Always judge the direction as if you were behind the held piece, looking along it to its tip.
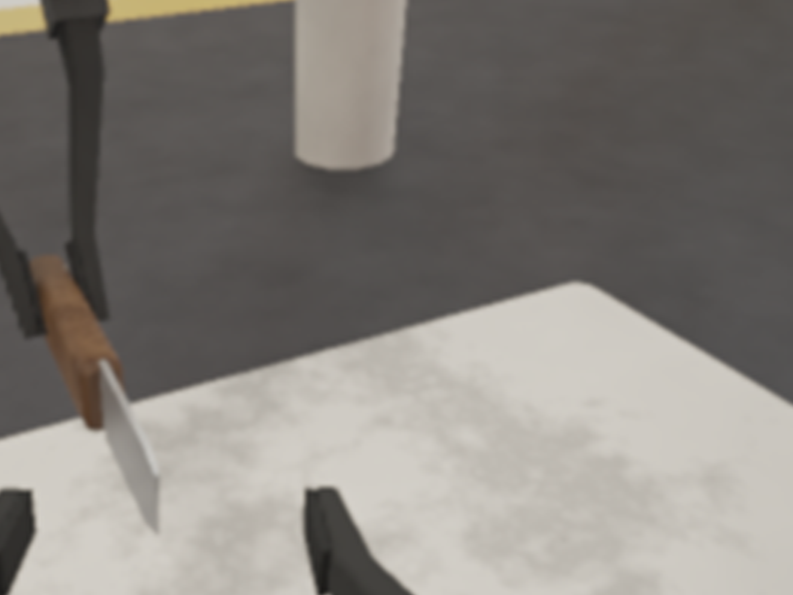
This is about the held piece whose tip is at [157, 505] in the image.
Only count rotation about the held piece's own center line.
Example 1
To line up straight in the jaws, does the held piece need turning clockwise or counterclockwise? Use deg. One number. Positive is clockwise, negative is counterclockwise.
5
